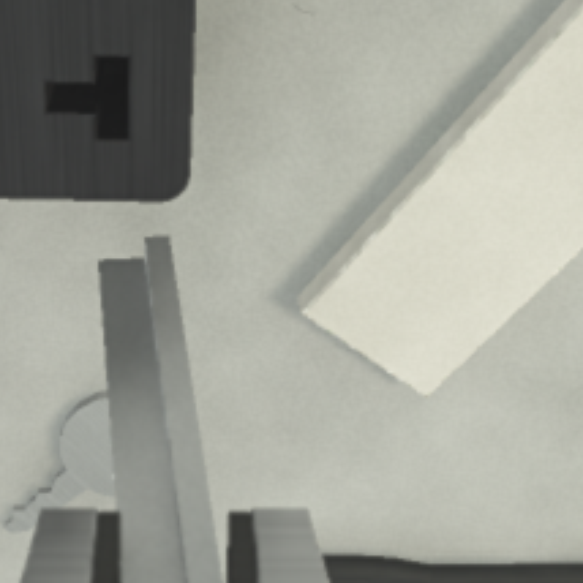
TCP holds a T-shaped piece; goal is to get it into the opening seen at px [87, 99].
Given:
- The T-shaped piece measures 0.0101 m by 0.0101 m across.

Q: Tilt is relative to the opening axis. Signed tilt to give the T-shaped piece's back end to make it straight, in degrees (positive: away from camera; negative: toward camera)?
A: -9°
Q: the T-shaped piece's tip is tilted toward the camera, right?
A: yes
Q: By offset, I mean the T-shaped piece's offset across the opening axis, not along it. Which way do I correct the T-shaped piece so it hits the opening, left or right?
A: left
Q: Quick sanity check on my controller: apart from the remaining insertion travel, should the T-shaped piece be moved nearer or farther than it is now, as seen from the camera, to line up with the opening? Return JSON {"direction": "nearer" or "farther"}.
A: {"direction": "nearer"}
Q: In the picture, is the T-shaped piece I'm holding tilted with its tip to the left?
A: Yes
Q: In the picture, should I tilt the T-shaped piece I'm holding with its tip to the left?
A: No
